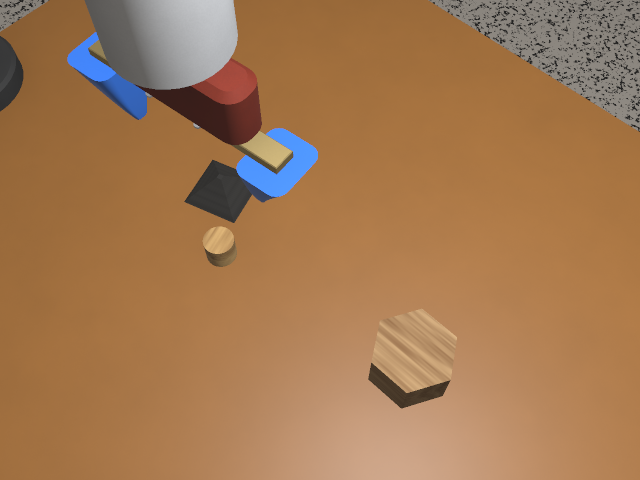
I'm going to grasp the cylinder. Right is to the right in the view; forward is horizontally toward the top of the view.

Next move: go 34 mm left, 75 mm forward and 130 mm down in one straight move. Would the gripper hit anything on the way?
Yes
